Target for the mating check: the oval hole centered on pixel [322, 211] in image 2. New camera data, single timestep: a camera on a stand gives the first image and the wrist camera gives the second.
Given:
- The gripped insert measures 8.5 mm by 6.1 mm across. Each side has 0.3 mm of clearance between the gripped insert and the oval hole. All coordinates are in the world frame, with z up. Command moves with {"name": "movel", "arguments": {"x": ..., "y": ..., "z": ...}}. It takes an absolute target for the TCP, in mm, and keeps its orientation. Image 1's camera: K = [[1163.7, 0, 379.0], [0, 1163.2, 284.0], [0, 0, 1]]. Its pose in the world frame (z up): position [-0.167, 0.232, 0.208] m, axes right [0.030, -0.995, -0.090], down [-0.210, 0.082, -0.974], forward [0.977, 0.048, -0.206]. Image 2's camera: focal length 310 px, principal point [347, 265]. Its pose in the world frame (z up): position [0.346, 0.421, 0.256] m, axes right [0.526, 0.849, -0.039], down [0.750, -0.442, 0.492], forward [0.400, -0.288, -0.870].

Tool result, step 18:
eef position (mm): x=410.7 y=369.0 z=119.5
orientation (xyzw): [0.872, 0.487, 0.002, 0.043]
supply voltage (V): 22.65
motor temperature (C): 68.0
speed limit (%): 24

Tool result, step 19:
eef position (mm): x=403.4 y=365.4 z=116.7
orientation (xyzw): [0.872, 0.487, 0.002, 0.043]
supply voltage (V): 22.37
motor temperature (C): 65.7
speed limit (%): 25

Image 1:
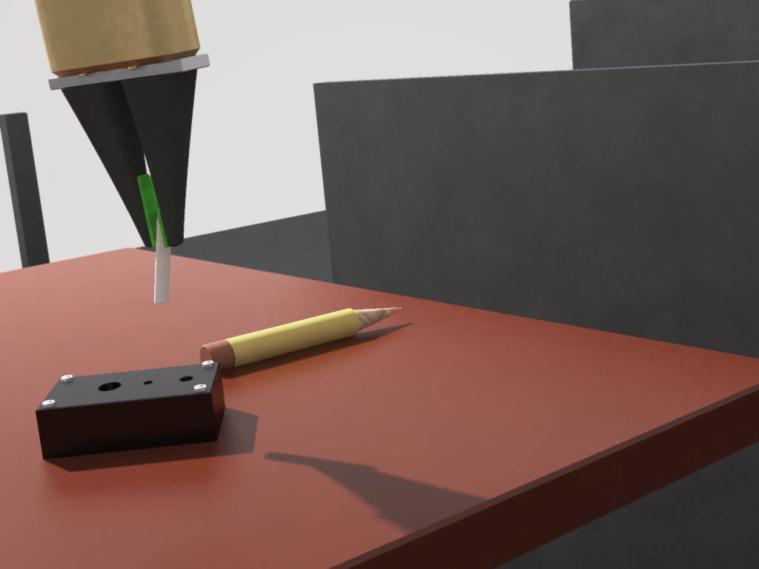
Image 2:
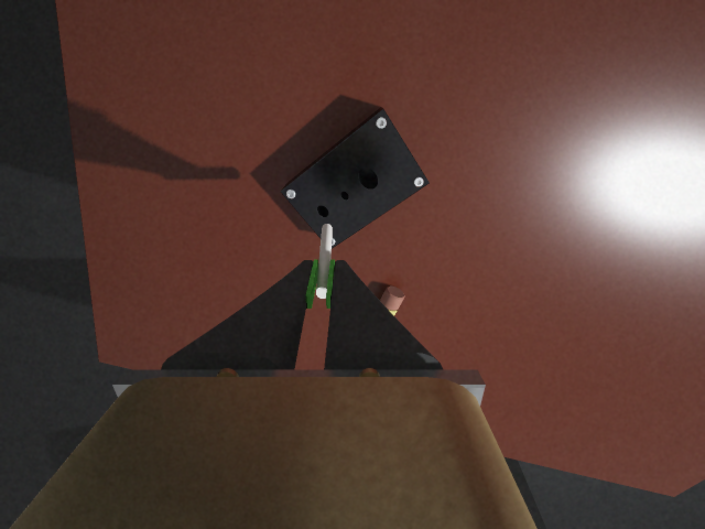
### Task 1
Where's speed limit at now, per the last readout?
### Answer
25%

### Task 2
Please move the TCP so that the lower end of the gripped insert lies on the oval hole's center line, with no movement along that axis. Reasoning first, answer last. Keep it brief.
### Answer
Now at x=403.4 y=365.4 z=116.7
Move by x=-0.7 y=-7.7 z=0.0
x: 403.4 - 0.7 = 402.7
y: 365.4 - 7.7 = 357.7
z: 116.7 + 0.0 = 116.7
So: {"name": "movel", "arguments": {"x": 402.7, "y": 357.7, "z": 116.7}}

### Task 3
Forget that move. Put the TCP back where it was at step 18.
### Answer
{"name": "movel", "arguments": {"x": 410.7, "y": 369.0, "z": 119.5}}
